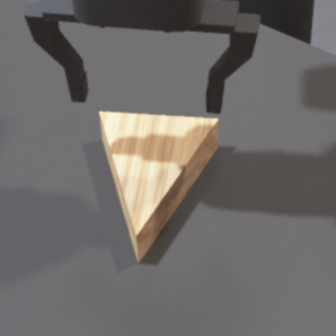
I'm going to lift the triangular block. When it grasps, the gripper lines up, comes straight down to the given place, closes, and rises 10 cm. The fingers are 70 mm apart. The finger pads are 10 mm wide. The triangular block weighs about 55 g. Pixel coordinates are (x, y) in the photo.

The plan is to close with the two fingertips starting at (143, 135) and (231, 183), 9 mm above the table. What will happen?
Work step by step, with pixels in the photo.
Way in: a finger hits the triangular block at (136, 121).
Answer: A finger hits the triangular block on the way in.
